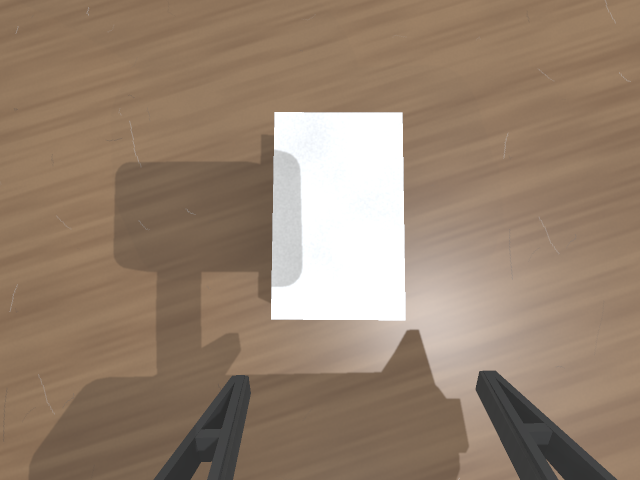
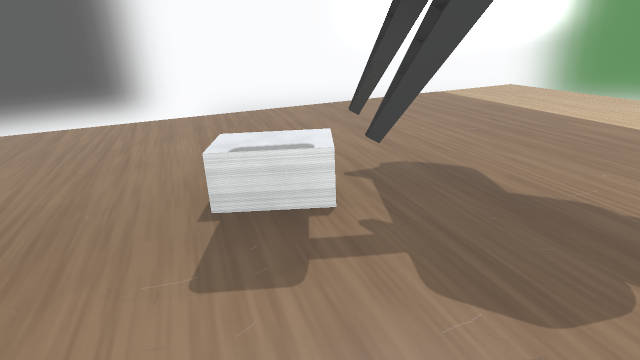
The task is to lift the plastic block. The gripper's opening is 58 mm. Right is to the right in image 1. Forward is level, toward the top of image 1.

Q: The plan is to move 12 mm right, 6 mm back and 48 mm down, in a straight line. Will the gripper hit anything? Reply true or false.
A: true

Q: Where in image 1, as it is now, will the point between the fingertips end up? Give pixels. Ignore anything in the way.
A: (381, 360)

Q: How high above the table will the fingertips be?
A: -15 mm
